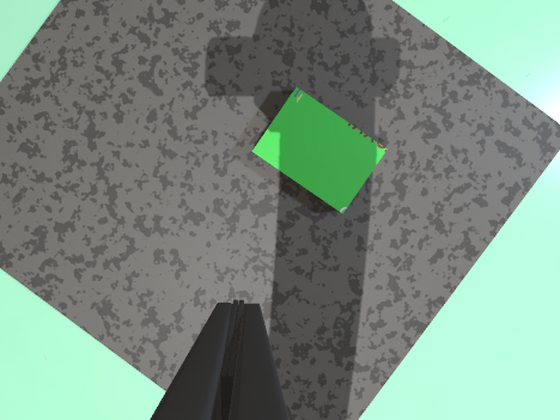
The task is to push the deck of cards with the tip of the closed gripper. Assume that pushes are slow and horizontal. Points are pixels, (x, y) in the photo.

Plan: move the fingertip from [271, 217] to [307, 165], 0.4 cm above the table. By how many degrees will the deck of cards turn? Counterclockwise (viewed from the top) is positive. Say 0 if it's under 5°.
0
